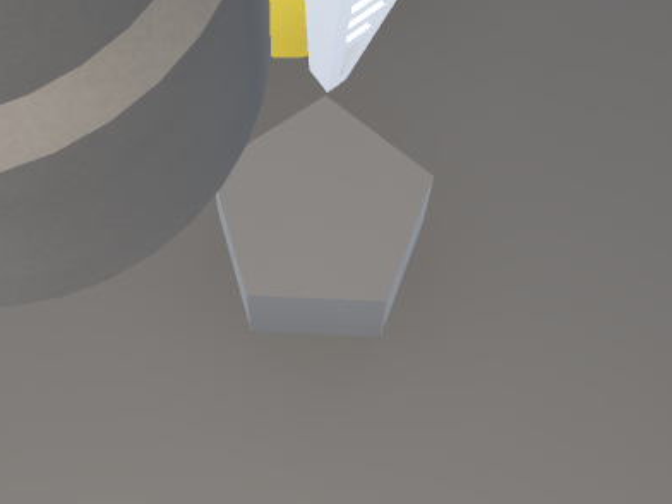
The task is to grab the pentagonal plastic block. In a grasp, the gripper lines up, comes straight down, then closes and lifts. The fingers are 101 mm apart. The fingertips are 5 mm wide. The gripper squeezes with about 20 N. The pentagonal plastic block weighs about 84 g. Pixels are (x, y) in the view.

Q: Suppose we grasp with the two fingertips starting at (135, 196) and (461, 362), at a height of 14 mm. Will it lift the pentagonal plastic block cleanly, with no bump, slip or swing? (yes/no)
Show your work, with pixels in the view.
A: Way in: clear.
The fingers overlap it by 27 mm from their tips.
Width at the pads: 51 mm
Once gripped, the pads press on it about 20° from head-on.
Weight: about 84 g
Center of mass: (319, 228), 14 mm horizontally from the middle of where it's gripped
The pads can hold that.
Answer: yes
